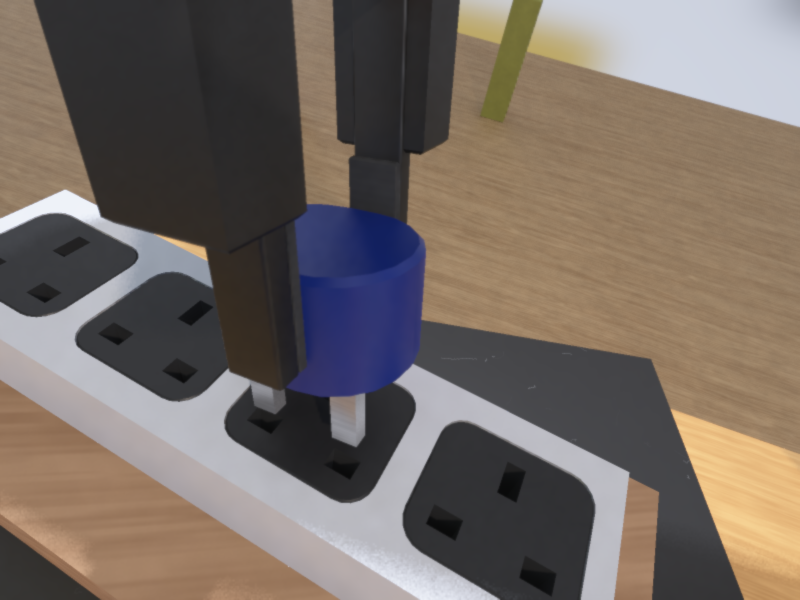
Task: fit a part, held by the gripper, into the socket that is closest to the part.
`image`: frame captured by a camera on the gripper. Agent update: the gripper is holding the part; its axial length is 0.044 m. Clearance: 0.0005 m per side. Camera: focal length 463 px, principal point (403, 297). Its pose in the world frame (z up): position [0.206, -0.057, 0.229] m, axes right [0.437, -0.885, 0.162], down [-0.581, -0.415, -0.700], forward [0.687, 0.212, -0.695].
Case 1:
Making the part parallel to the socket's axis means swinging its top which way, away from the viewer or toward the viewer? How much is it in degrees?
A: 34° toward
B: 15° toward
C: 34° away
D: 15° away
B
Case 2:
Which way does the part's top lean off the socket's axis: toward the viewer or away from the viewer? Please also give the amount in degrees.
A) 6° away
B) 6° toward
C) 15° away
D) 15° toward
C
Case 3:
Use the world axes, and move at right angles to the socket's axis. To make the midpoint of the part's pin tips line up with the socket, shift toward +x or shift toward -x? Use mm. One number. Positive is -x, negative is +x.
2.2
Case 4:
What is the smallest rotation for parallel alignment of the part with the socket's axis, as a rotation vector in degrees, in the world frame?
[13, -10, 0]
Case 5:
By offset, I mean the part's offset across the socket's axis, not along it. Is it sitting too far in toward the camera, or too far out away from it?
Too far out away from it
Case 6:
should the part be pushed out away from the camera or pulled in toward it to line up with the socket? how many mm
pulled in toward the camera, 2.0 mm
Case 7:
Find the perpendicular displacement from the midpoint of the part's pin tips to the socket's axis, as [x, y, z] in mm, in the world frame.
[-2.2, -0.1, 0.0]
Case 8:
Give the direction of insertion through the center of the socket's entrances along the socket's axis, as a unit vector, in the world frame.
[0.00, 0.00, -1.00]
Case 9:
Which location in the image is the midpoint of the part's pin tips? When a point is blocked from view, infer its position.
(330, 396)
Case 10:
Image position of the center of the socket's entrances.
(324, 411)
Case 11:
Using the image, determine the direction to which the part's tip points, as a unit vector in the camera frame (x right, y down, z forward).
[-0.04, 0.86, 0.51]
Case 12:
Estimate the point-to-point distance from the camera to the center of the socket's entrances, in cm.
12.3 cm
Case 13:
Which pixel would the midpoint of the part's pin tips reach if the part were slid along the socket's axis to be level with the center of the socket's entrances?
(329, 404)
